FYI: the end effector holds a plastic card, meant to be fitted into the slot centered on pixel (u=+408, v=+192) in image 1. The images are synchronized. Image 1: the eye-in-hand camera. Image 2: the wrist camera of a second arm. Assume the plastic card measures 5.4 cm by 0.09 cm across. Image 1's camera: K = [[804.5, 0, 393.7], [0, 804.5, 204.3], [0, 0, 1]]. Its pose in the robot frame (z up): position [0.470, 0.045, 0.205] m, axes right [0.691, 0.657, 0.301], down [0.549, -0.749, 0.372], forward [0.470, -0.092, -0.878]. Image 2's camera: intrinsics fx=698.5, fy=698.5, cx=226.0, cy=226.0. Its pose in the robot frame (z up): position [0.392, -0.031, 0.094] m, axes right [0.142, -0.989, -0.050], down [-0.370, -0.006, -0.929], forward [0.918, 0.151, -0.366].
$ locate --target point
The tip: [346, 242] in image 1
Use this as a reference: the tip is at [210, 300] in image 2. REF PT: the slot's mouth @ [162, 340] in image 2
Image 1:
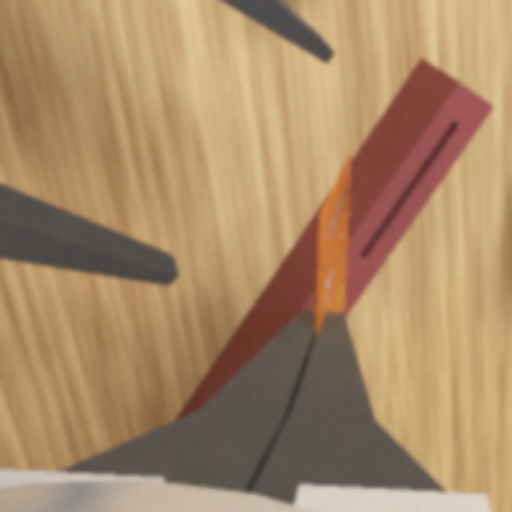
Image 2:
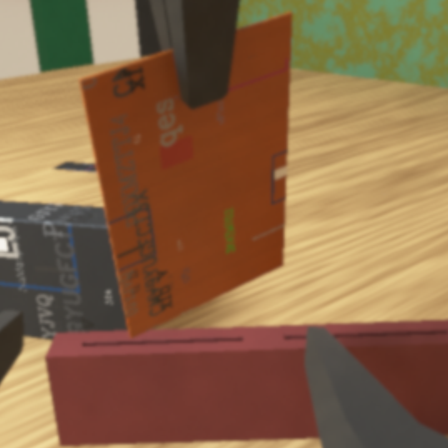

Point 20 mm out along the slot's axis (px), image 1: [428, 215]
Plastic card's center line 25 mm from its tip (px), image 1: [339, 266]
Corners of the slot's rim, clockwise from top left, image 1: [453, 121], [459, 125], [365, 260], [358, 257]
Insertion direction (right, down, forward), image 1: [-0.30, -0.37, 0.88]
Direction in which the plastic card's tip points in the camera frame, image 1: [0.01, -0.20, 0.98]
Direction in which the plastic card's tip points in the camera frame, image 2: [0.03, 0.73, 0.68]
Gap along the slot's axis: 26 mm
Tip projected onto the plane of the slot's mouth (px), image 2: [215, 373]
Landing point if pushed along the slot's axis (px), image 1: [326, 209]
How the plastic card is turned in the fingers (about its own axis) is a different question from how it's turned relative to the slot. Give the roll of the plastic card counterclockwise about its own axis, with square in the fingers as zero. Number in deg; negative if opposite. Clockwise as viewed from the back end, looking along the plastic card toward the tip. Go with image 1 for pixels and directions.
0.0
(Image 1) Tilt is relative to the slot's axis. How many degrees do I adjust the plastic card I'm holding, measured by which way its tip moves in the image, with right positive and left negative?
-17.7°
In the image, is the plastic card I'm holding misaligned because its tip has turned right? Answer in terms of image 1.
Yes
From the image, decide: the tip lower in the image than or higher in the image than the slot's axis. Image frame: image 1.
Lower
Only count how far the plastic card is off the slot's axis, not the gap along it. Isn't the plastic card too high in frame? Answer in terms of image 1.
No
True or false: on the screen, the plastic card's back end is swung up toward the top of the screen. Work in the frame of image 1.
True
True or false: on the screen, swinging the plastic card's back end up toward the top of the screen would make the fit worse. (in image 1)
True
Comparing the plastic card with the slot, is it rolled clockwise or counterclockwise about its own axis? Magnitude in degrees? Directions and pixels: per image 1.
31.7° counterclockwise
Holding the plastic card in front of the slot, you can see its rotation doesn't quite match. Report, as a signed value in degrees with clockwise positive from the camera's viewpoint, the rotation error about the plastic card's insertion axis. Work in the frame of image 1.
-31.7 degrees
